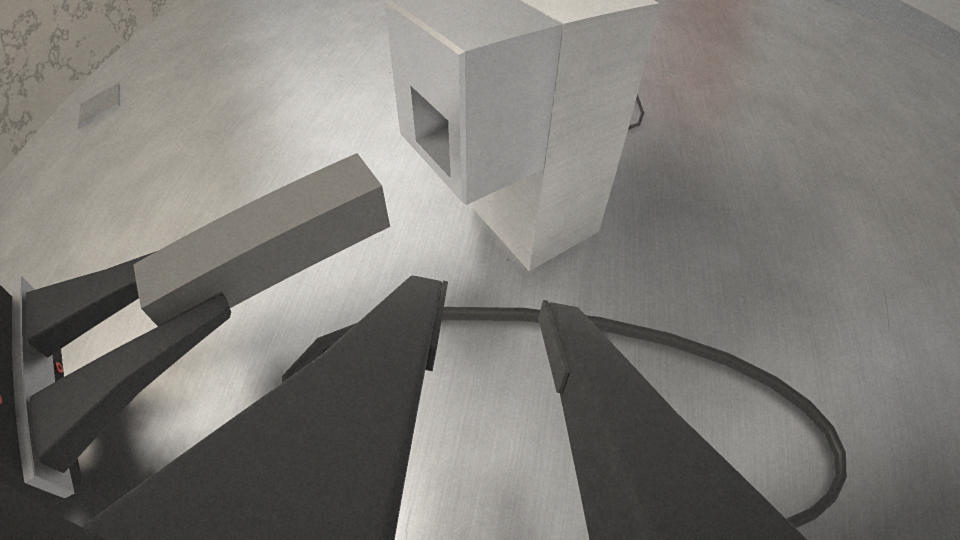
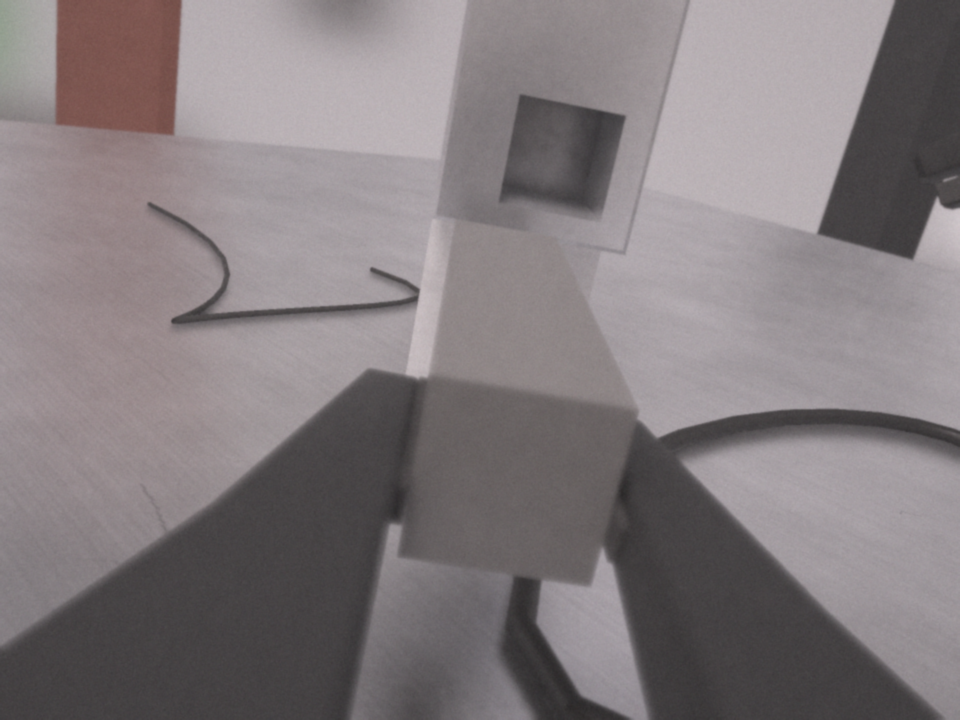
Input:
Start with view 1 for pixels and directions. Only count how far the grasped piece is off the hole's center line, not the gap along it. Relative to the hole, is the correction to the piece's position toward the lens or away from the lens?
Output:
Toward the lens
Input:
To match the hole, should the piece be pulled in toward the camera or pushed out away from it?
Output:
Pulled in
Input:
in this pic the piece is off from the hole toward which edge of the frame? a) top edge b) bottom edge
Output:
b
